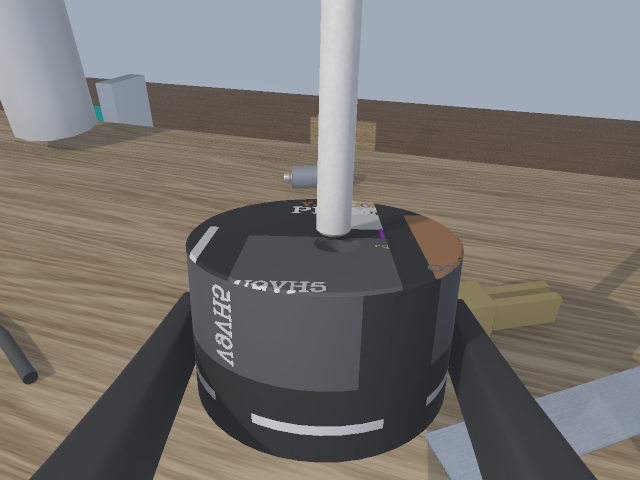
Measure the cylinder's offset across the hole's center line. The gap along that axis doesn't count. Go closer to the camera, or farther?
Closer.

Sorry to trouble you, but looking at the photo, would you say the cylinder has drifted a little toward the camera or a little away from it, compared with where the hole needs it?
away

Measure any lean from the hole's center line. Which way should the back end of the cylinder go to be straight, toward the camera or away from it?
Away from the camera, by 2°.

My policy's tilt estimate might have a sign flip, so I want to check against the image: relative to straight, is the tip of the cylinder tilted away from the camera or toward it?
The tip is tilted away from the camera.

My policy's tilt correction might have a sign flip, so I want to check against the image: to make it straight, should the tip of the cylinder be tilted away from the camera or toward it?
The tip should be tilted toward the camera.

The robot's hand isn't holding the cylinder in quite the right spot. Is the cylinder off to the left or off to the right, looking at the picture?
It's off to the left.

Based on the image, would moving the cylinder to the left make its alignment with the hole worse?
Yes

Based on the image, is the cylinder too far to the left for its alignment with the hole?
Yes
